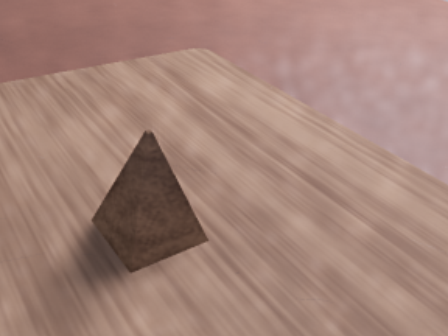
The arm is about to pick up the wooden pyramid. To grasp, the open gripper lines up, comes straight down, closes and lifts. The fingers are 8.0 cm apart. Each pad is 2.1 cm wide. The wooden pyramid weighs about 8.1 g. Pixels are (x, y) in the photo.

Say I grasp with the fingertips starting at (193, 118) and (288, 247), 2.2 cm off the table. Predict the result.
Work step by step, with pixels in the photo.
Way in: clear.
Between the pads: nothing. They close 0.9 cm to the side of it.
Answer: The fingers miss it, and close on air.
